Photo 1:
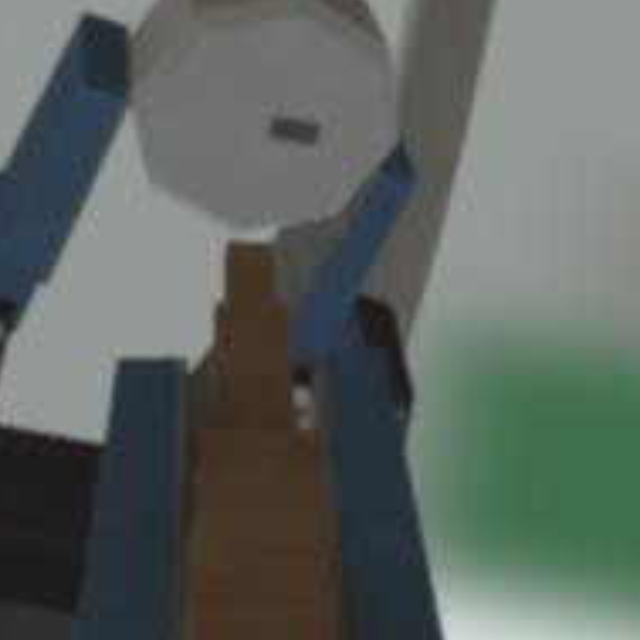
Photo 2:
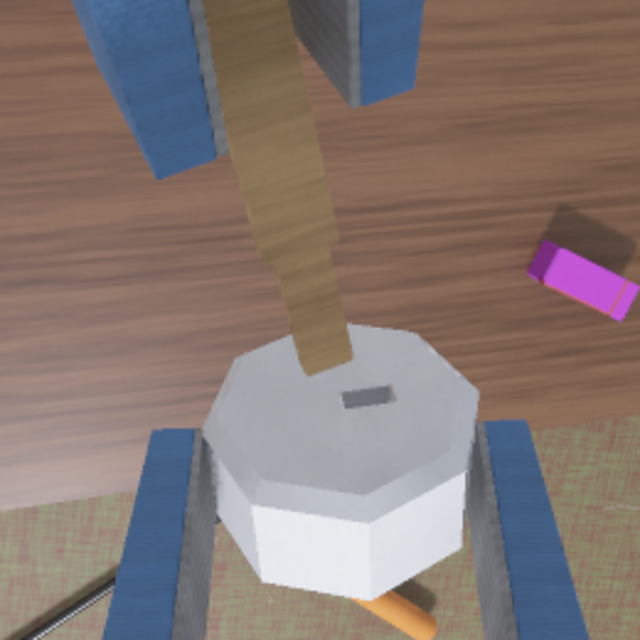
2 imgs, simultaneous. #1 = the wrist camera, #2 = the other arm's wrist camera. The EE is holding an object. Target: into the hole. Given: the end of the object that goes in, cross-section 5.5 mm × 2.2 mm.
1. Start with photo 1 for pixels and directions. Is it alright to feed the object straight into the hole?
No. Tilt the object's back end 5 degrees right and 8 degrees away from the camera, pivoting on its leading end. Turn it 10 degrees clockwise, as seen from its back end. Shift the object 9 mm right and 5 mm towards the camera. Then guide it straight in.
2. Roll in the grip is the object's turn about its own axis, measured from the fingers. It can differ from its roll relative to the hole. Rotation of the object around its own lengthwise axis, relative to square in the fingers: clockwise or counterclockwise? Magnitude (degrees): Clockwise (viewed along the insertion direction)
Clockwise, 5 degrees
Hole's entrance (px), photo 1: x=295, y=131
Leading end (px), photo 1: x=248, y=248
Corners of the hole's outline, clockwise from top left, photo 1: x=273, y=117, x=322, y=124, x=315, y=145, x=267, y=137
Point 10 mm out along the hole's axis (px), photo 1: x=308, y=174
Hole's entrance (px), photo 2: x=367, y=395
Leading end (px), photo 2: x=327, y=363
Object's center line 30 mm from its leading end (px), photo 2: x=263, y=105
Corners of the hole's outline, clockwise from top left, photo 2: x=340, y=390, x=389, y=383, x=394, y=400, x=344, y=407
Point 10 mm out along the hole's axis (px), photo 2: x=365, y=333
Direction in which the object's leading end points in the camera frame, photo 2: [0.18, 0.83, 0.53]
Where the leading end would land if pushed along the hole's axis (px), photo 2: x=332, y=454
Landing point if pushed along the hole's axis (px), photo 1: x=233, y=183
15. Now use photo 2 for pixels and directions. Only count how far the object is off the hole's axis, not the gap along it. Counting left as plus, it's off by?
4 mm
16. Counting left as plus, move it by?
-4 mm
